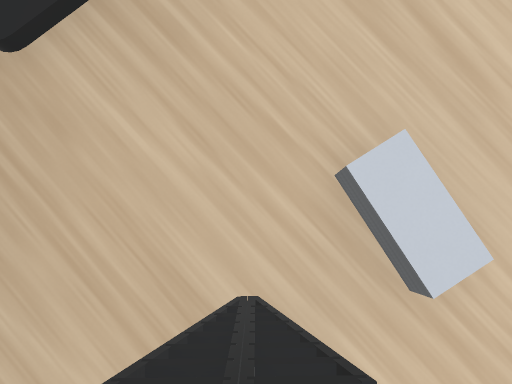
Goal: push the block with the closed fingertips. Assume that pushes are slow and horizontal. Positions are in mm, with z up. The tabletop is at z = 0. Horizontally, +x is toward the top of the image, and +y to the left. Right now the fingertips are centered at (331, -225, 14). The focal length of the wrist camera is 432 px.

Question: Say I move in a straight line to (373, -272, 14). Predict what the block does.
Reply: It slides, and turns clockwise by about 30° (seen from above).
